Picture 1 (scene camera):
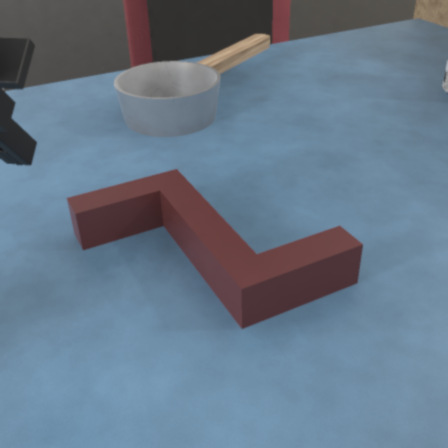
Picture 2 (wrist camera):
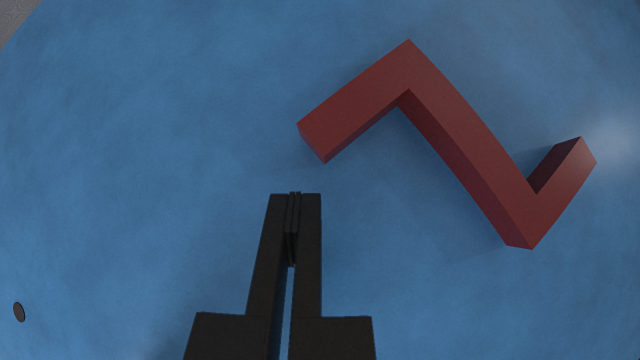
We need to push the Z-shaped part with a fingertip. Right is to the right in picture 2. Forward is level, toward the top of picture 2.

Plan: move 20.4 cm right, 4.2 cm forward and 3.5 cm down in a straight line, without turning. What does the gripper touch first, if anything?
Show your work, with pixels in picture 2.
Path of the gripper's tip: [296, 209] to [616, 136]
Height above the table: 9.5 cm to 6.0 cm
Nothing is in the way.
Answer: Nothing
